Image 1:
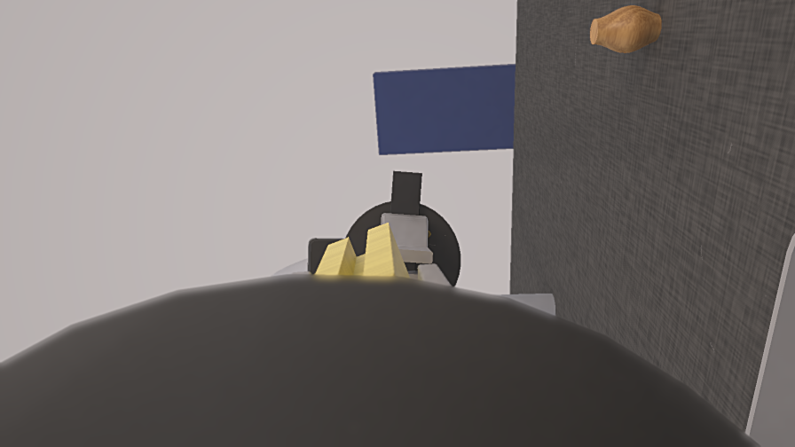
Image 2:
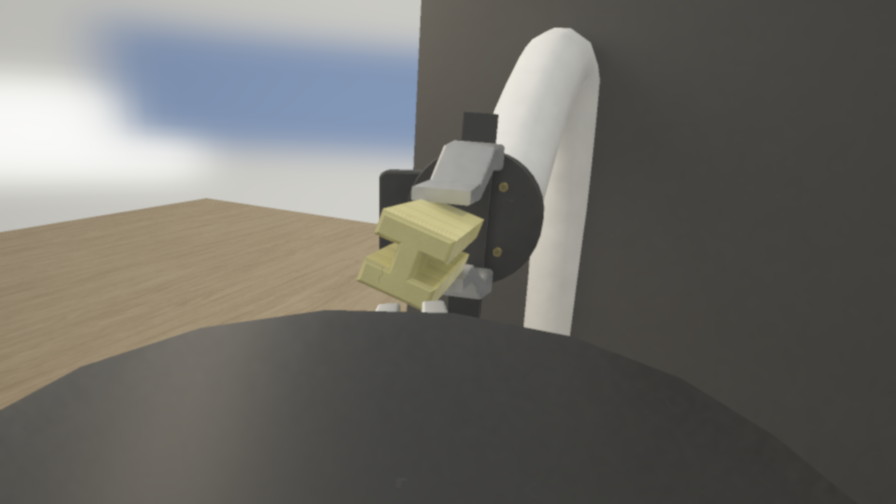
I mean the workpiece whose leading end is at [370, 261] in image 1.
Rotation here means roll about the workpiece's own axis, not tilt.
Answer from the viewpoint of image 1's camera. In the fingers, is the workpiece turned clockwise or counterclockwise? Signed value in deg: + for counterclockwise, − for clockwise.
18
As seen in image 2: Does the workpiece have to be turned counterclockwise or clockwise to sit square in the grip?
counterclockwise
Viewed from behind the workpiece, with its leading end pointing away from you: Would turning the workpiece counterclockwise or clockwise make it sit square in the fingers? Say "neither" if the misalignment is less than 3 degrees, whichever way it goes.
clockwise
